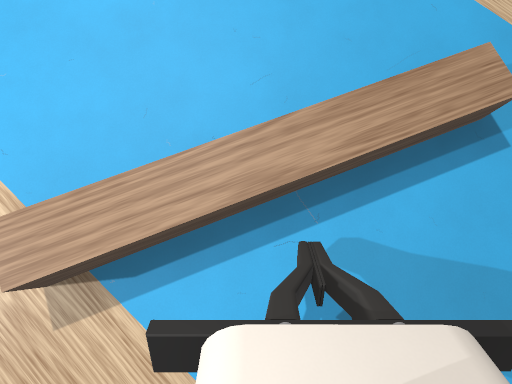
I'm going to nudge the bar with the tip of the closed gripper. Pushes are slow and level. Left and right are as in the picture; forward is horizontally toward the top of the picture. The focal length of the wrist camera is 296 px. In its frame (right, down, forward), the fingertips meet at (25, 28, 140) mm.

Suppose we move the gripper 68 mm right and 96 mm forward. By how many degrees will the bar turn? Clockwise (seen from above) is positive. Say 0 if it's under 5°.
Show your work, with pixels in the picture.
The push goes from (308, 251) to (425, 74).
In the picture, it goes mostly up.
The center of mass is at (272, 162).
The push's line passes right of the center of mass.
Pushing up, right of the center of mass, turns it counterclockwise.
Answer: -13

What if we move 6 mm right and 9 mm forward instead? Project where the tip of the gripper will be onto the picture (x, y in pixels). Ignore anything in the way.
(321, 231)

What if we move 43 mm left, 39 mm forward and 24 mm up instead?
(214, 155)
